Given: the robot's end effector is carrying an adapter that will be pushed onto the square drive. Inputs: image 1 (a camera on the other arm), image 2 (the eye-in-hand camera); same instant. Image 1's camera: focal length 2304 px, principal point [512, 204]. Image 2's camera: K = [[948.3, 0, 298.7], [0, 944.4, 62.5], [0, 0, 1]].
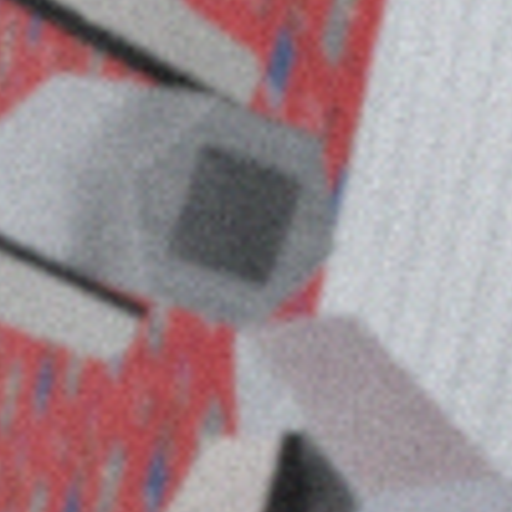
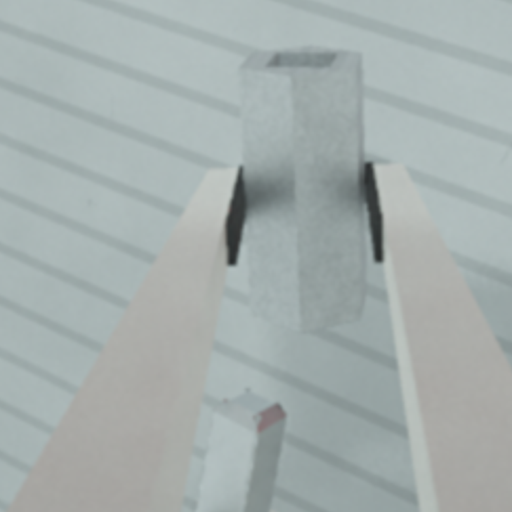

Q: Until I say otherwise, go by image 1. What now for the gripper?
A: Swing the adapter's tail end 12 degrees right and 7 degrees toward the top of the picture, pivoting on its leading end. Twist it 25 degrees clockwise, as seen from its tail end. Shift the adapter 7.3 mm toward the bottom of the picture. Then slide it straight on.
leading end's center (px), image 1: [236, 215]
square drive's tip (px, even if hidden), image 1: [292, 372]
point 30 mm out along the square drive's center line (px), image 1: [215, 271]
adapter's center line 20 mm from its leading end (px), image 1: [149, 193]
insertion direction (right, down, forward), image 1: [0.31, 0.23, -0.92]
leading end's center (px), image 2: [310, 302]
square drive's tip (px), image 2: [252, 401]
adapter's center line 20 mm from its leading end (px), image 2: [306, 187]
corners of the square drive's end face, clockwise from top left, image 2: [220, 399], [248, 386], [284, 403], [257, 418]
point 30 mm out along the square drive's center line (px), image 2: [283, 233]
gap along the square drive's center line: 20.5 mm
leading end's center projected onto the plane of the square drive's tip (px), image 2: [288, 419]
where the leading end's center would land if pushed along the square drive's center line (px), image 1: [292, 279]
